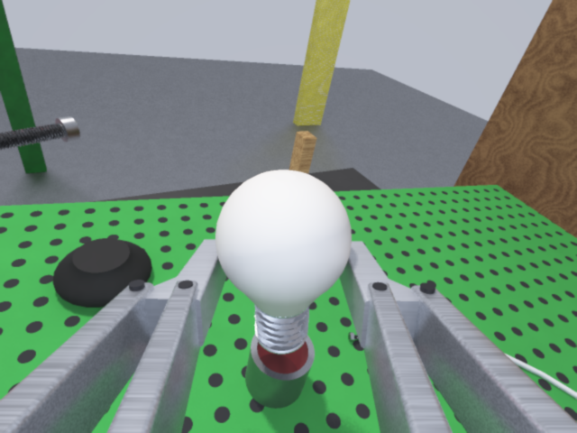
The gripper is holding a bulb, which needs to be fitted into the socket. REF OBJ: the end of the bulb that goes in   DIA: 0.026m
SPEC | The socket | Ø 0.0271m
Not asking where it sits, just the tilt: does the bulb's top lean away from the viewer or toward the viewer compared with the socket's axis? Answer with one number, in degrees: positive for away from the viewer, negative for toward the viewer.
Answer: 1
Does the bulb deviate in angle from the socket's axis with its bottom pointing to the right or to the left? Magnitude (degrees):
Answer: right, 9 degrees
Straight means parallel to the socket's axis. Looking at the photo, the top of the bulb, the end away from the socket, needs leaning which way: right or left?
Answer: right
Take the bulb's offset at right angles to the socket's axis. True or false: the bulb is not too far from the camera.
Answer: True
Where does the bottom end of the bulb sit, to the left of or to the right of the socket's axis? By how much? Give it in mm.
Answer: left, 2.8 mm
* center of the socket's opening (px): (283,348)
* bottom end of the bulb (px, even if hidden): (281,332)
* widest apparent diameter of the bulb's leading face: 48 px
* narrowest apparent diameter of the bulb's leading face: 39 px
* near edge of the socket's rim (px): (276,372)
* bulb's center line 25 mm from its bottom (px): (282,296)
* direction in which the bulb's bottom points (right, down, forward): [-0.03, 0.84, 0.54]
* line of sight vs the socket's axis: 34 degrees
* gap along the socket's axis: 14.4 mm
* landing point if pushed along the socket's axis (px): (277,349)
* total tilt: 9 degrees
